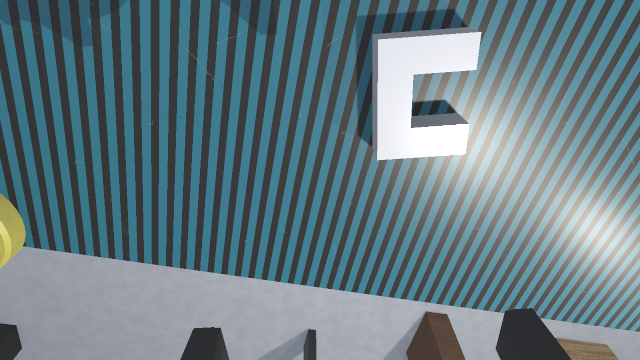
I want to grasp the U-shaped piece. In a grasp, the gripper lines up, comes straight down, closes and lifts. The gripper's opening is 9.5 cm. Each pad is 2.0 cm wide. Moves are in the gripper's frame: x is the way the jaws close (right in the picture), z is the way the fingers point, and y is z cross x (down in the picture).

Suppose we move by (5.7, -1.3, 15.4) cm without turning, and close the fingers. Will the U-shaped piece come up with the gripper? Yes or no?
Yes

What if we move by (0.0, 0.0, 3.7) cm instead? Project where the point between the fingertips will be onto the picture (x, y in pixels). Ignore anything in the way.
(352, 265)

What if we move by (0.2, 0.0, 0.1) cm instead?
(368, 334)
